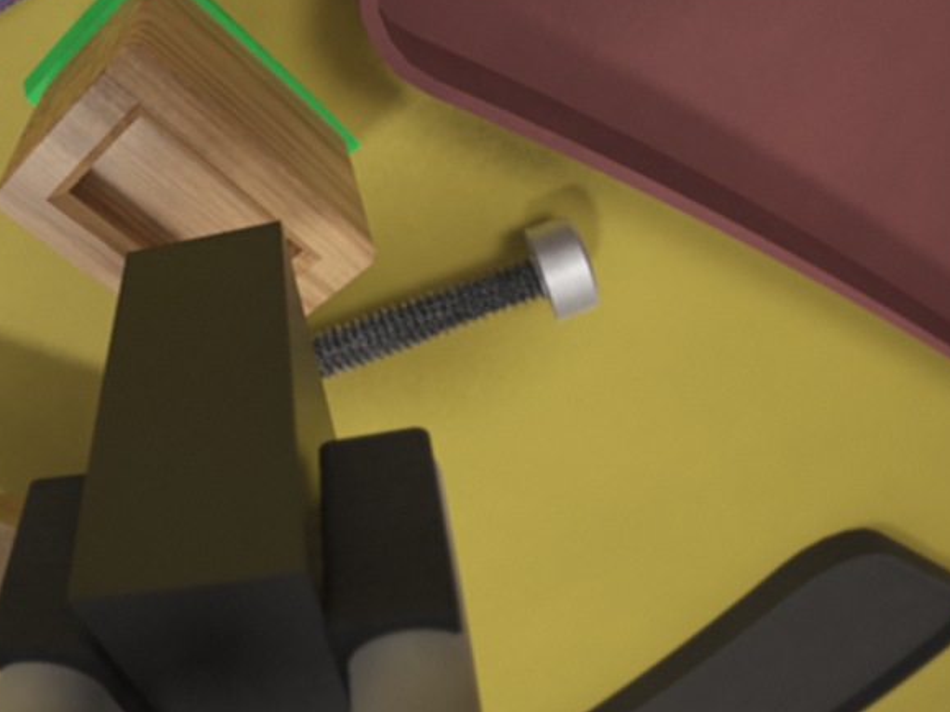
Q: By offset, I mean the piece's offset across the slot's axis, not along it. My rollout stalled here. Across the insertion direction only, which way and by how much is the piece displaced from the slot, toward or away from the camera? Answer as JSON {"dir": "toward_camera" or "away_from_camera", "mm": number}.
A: {"dir": "toward_camera", "mm": 6.2}

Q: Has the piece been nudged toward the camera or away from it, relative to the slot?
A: Toward it

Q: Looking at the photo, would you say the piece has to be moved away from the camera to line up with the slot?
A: Yes

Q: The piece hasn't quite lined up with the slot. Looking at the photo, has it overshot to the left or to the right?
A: It has overshot to the right.

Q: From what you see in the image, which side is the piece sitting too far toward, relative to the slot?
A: The right

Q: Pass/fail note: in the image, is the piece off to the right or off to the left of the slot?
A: Off to the right

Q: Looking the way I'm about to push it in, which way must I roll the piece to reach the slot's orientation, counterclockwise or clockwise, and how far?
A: Counterclockwise, 32.1°.

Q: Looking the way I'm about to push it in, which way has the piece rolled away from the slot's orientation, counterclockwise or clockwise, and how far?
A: Clockwise, 32.1°.

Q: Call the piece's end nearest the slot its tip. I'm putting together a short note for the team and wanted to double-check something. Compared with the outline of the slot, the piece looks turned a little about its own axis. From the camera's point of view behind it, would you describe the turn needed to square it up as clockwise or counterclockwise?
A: Counterclockwise
